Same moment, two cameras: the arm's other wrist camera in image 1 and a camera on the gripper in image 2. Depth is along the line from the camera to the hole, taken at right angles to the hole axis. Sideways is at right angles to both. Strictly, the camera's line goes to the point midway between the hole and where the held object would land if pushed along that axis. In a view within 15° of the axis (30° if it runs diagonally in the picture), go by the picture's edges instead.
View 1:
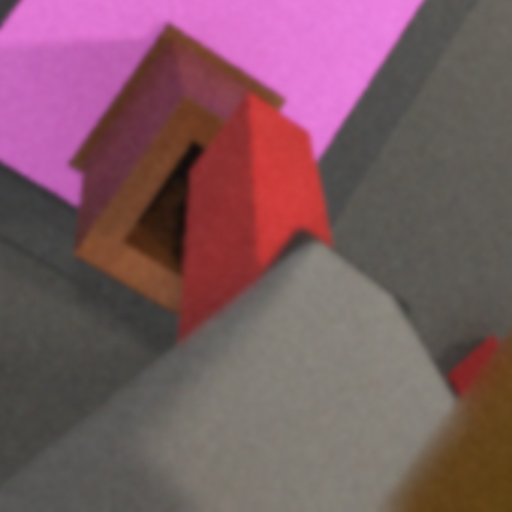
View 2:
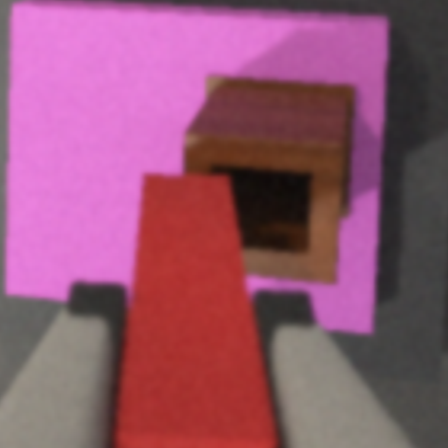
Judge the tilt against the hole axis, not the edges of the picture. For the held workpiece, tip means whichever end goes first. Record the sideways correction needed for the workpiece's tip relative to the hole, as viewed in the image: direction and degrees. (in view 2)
Right, 9°
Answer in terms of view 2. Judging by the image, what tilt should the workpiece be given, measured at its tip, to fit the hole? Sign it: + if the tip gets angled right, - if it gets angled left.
9°
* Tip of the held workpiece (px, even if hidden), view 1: (250, 148)
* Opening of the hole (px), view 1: (197, 214)
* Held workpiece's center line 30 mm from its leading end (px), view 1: (256, 255)
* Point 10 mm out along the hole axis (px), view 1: (202, 240)
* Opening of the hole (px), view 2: (259, 209)
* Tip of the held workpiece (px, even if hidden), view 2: (183, 205)
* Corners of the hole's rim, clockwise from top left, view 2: (210, 163), (313, 172), (309, 255), (207, 245)
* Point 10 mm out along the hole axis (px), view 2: (254, 227)
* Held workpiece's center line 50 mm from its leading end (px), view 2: (188, 328)
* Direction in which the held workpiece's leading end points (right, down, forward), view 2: [0.04, -0.09, 1.00]
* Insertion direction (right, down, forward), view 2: [0.20, -0.08, 0.98]
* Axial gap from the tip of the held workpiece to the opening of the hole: 2.8 mm
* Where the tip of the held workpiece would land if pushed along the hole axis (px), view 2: (186, 200)
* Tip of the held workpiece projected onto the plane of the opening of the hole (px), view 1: (248, 142)
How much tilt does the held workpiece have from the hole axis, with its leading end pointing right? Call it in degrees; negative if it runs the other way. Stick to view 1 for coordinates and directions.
7
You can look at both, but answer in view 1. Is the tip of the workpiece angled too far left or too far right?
Too far right
